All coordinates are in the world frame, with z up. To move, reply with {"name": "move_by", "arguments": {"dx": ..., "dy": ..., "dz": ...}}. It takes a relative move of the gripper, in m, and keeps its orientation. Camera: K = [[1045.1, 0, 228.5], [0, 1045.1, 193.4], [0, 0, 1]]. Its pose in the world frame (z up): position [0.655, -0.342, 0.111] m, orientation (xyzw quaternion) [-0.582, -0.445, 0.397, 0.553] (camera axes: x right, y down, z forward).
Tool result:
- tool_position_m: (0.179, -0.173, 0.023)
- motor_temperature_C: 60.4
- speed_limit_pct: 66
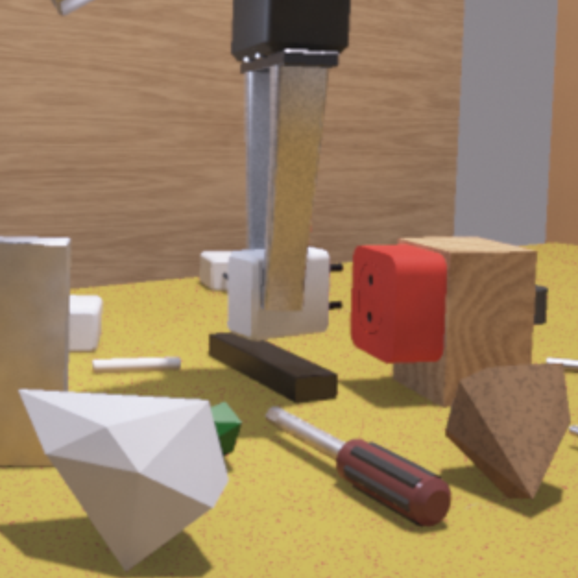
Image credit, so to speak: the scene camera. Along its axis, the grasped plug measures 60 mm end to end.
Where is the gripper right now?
(0.179, -0.173, 0.023)
